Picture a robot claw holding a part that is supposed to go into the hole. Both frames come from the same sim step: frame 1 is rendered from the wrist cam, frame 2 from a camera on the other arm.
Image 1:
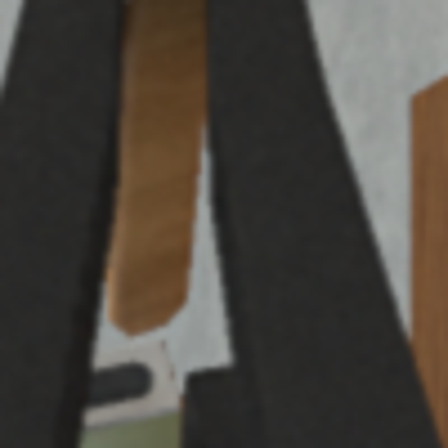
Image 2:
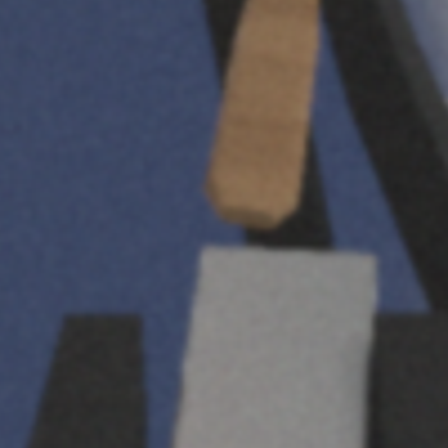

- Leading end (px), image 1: [146, 324]
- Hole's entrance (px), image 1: [107, 386]
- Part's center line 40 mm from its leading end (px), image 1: [160, 99]
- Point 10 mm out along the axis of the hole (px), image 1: [106, 332]
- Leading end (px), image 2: [247, 217]
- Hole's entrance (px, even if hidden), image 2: [289, 288]
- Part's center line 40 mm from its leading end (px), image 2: [279, 26]
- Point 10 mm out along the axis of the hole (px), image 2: [296, 217]
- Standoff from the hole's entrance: 9.1 mm
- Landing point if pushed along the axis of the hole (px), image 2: [238, 281]
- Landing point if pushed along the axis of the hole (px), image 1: [146, 373]

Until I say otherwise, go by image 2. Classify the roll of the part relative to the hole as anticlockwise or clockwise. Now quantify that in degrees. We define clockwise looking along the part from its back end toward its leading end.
Anticlockwise, 7°

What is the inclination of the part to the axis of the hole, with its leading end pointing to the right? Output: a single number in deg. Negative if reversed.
-1

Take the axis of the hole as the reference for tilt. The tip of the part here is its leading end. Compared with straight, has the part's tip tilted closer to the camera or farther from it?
Closer to the camera.

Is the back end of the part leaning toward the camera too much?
No

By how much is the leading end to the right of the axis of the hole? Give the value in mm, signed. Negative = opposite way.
-4.4

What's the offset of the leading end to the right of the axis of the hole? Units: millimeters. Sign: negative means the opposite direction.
-4.4

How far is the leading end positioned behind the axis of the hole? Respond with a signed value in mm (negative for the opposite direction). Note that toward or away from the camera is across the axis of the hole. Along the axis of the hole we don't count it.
-0.1

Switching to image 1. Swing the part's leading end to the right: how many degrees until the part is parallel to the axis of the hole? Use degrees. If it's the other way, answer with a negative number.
1
